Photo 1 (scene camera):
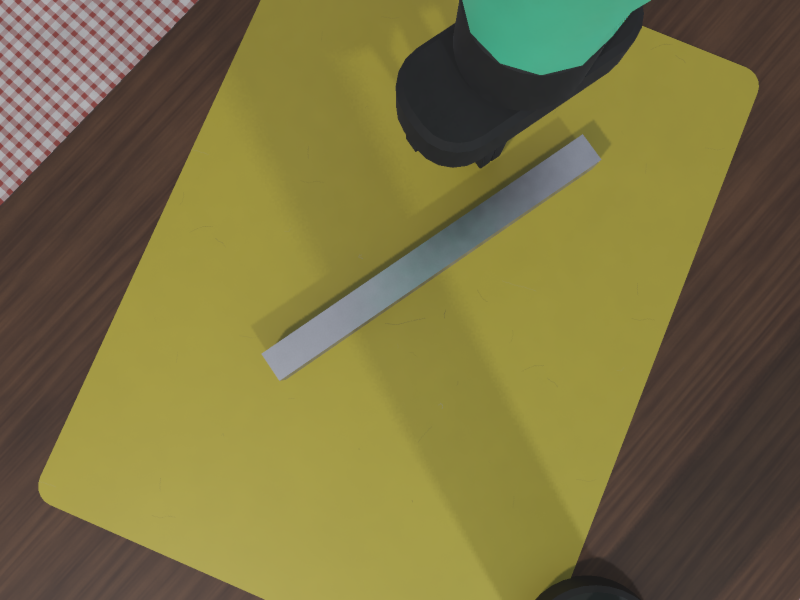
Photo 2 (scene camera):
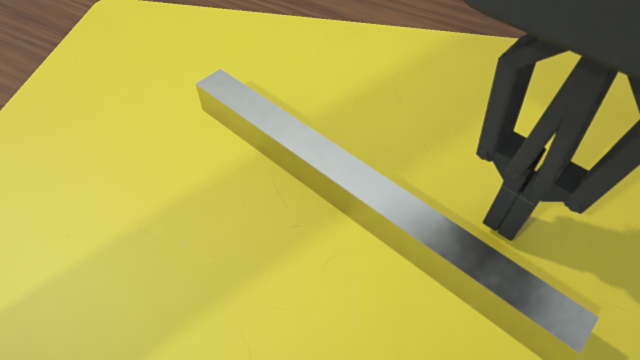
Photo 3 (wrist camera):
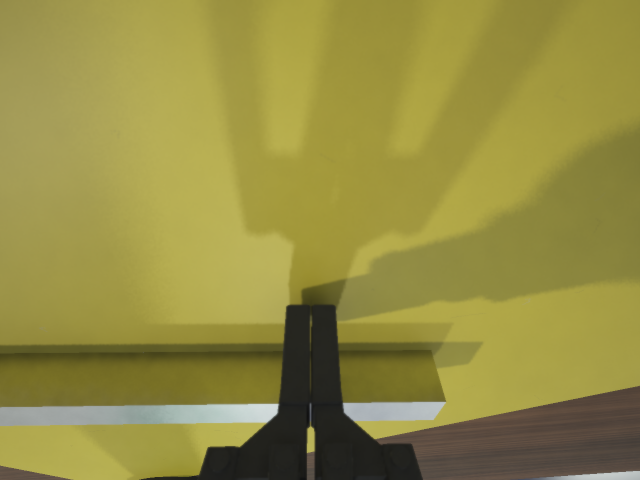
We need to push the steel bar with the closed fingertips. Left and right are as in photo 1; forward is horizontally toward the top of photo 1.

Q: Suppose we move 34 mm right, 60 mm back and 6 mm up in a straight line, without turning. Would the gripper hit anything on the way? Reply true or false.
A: true
